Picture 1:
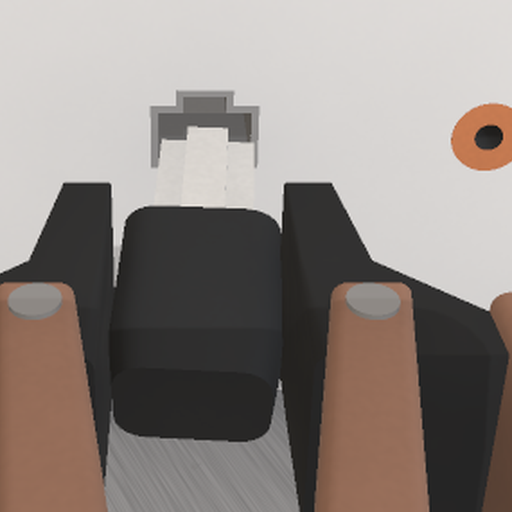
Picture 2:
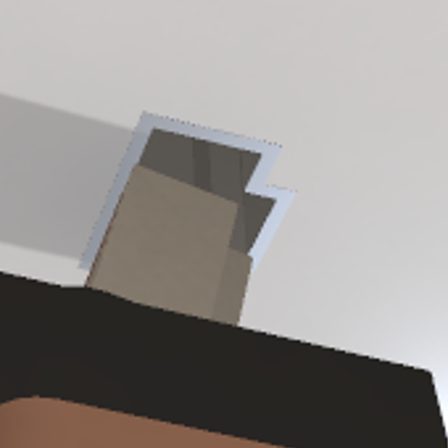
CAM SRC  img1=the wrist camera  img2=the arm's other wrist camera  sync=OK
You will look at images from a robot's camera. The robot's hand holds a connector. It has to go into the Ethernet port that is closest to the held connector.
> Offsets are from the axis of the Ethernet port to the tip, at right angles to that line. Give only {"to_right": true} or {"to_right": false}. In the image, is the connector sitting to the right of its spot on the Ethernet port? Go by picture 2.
{"to_right": false}

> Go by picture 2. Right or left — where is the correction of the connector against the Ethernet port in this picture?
Right

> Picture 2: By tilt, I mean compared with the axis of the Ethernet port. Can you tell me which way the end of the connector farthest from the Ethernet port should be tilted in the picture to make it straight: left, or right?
Right

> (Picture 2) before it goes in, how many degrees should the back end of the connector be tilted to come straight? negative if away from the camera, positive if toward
-8°

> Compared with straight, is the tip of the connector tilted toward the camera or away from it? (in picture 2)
The tip is tilted 8° away from the camera.

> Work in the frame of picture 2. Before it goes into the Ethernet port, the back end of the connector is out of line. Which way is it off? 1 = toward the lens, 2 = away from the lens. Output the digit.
1
